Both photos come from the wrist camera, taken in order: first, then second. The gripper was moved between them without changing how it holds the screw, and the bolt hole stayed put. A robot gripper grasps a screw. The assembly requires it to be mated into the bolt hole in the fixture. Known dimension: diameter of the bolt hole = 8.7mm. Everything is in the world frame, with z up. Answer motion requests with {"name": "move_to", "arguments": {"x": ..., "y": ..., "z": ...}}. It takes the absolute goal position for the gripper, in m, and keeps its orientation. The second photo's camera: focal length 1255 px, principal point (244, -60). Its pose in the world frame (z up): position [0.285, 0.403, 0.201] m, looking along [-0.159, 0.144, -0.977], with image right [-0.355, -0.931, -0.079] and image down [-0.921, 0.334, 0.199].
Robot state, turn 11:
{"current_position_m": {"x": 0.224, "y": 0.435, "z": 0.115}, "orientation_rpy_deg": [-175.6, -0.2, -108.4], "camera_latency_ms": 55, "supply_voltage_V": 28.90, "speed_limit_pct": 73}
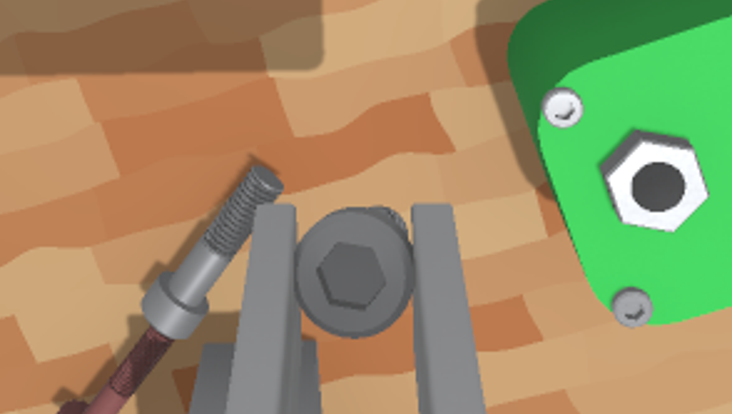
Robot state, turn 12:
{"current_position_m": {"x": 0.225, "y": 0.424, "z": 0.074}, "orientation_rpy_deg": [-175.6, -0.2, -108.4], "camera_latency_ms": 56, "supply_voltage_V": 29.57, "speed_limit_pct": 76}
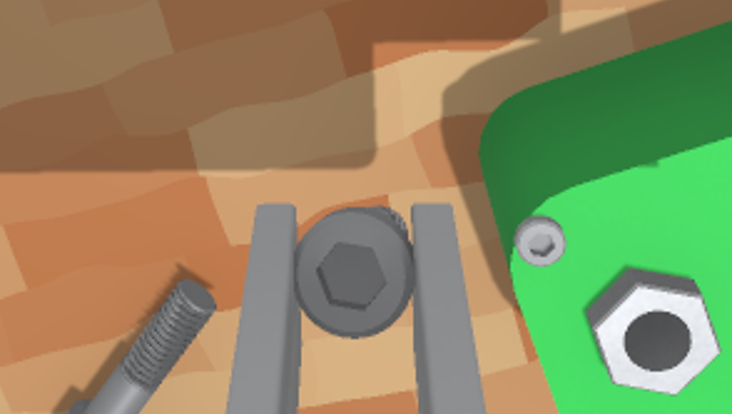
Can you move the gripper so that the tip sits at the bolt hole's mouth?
{"name": "move_to", "arguments": {"x": 0.199, "y": 0.395, "z": 0.073}}

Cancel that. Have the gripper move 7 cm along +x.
{"name": "move_to", "arguments": {"x": 0.295, "y": 0.424, "z": 0.074}}

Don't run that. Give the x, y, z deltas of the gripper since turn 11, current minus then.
{"x": 0.001, "y": -0.011, "z": -0.041}
